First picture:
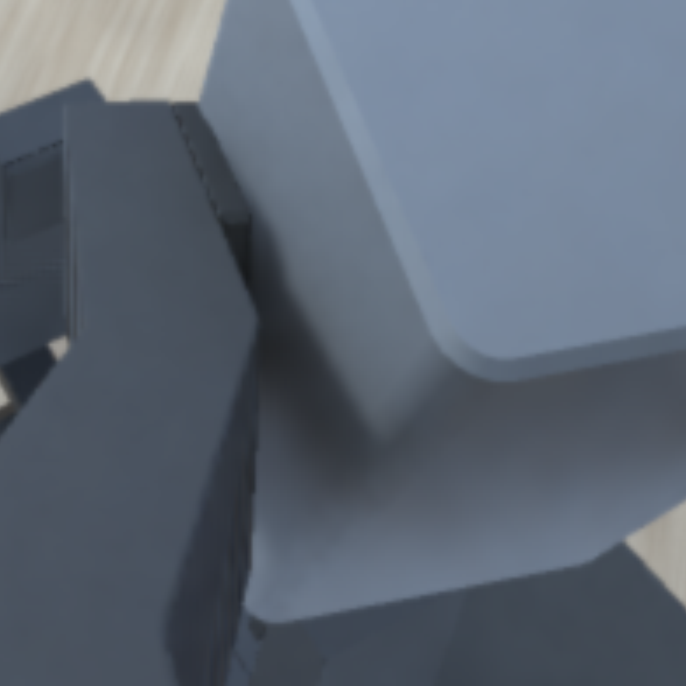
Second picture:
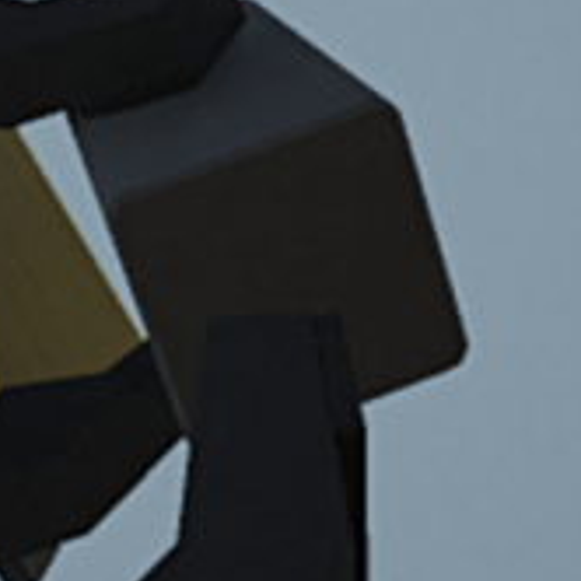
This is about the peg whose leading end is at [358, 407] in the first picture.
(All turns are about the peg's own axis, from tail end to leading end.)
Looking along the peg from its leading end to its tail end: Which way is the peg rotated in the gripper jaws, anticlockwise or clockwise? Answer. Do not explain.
clockwise

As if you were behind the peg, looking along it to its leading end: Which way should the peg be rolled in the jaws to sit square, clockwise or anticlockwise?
clockwise

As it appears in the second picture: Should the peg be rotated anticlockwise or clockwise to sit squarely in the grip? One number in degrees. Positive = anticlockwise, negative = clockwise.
+8

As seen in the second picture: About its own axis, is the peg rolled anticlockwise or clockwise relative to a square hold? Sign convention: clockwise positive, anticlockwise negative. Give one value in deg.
+8
